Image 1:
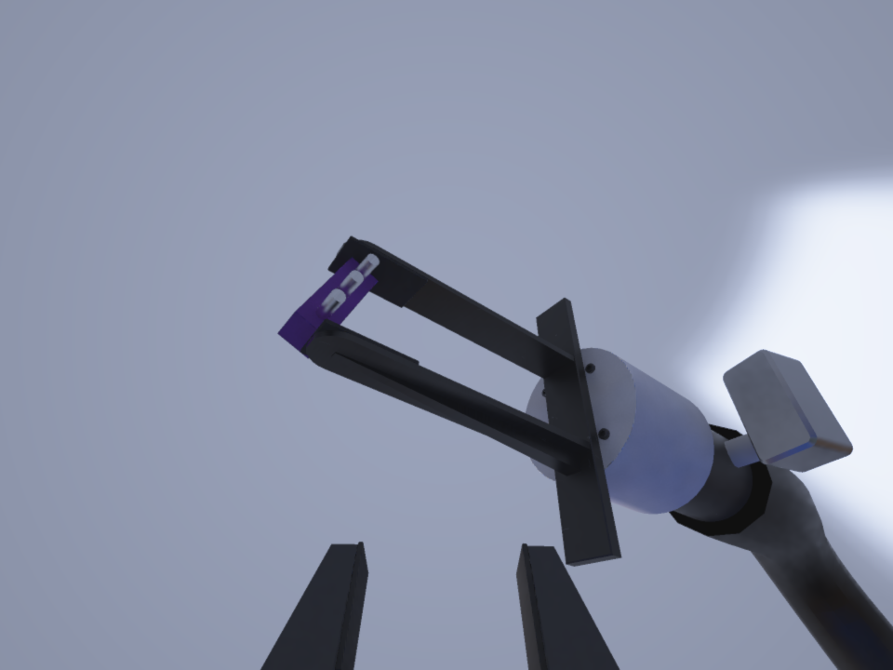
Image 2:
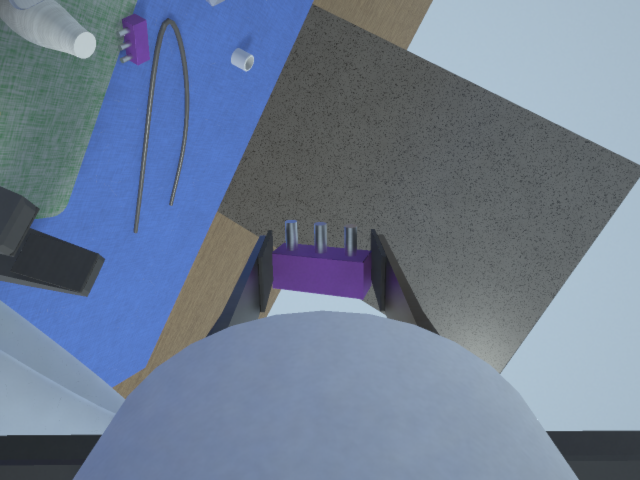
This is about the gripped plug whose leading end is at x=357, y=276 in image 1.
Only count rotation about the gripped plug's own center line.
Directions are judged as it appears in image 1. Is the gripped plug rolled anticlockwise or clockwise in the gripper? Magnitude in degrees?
19° clockwise

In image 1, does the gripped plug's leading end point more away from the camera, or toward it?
Toward

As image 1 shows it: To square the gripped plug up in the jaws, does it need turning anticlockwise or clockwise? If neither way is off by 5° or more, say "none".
Anticlockwise

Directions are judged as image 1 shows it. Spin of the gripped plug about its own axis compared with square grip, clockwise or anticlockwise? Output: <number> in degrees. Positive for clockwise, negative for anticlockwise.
19

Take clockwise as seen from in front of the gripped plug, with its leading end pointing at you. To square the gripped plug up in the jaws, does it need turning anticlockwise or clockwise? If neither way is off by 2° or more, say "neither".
Anticlockwise
